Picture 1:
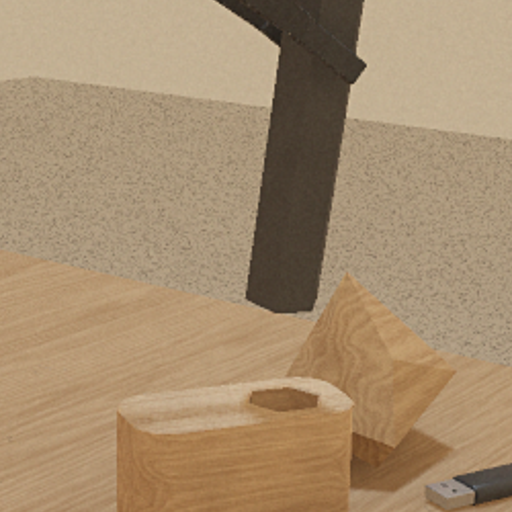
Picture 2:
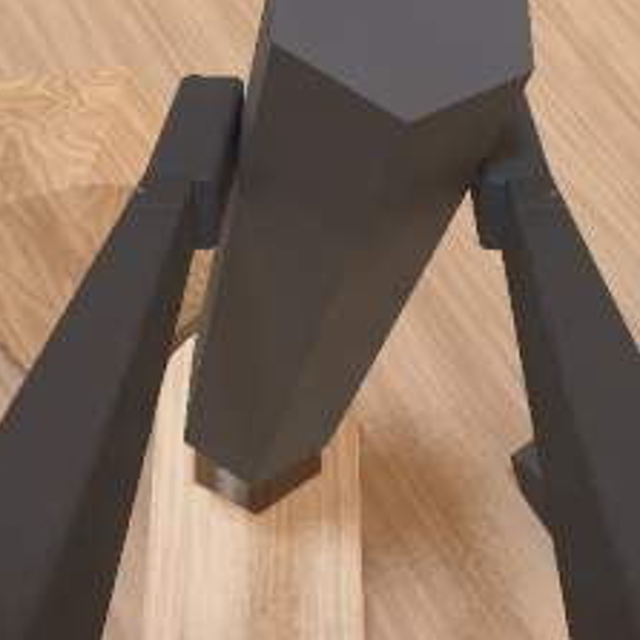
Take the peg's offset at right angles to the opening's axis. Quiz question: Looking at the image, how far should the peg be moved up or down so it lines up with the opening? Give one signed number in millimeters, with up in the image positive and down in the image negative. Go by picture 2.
+3 mm
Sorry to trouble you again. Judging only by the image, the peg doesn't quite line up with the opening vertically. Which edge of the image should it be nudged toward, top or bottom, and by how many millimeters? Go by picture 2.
Top, 3 mm
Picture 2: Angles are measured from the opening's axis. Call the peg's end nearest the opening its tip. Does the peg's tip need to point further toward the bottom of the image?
No
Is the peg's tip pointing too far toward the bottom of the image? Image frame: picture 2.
Yes
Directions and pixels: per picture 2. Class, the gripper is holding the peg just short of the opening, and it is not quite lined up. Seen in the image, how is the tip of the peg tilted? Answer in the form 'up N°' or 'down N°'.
down 3°
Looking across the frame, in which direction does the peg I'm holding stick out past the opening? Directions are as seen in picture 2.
To the right.
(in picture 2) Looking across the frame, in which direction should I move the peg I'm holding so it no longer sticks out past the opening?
To the left.
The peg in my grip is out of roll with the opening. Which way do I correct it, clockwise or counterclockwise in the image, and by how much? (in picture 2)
Counterclockwise, by 3°.
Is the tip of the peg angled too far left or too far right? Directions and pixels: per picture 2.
Too far left
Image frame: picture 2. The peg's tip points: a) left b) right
a
